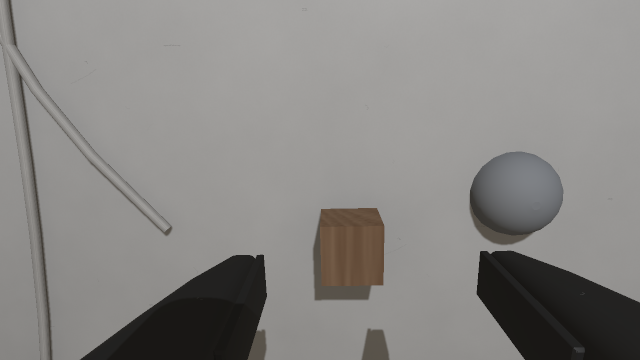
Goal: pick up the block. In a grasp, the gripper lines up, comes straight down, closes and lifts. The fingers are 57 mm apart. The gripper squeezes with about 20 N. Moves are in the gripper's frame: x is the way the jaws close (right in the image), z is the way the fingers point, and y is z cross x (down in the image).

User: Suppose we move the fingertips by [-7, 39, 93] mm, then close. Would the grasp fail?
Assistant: No

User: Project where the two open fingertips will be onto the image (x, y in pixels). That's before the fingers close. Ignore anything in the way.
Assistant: [287, 254] and [389, 252]

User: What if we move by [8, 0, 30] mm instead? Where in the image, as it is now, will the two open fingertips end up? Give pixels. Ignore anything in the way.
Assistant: [302, 233] and [465, 230]

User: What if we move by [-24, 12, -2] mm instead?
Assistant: [179, 320] and [387, 318]

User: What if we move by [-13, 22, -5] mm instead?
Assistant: [219, 355] and [428, 353]

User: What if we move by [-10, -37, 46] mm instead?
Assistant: [254, 126] and [406, 122]

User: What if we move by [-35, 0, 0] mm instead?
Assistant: [138, 277] and [345, 274]

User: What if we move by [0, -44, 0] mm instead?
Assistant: [253, 110] and [491, 103]

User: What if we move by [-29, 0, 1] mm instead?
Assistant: [161, 275] and [367, 272]
